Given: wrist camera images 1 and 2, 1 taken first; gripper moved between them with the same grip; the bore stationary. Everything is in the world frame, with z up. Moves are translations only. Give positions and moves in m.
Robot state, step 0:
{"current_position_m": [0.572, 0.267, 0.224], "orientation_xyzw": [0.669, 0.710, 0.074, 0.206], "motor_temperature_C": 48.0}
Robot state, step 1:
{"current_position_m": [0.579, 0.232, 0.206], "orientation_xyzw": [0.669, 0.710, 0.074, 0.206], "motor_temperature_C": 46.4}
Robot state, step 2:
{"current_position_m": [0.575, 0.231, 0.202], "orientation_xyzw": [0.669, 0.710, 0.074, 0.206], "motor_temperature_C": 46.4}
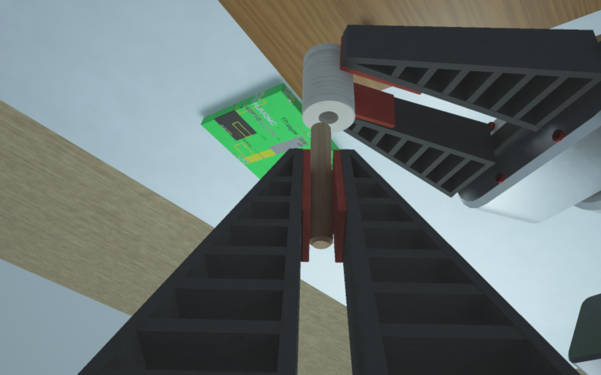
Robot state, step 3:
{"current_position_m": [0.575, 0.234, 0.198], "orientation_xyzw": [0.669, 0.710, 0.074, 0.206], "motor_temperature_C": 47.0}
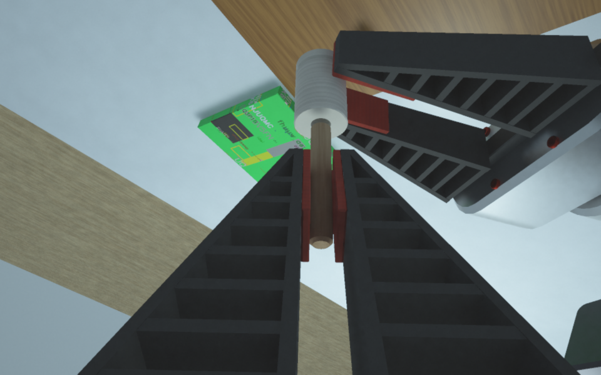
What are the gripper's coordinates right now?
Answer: [0.575, 0.234, 0.198]
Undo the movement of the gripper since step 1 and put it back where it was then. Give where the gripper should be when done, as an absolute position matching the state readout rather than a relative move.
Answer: [0.579, 0.232, 0.206]
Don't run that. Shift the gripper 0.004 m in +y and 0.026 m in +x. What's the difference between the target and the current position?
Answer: [0.026, 0.004, 0.000]
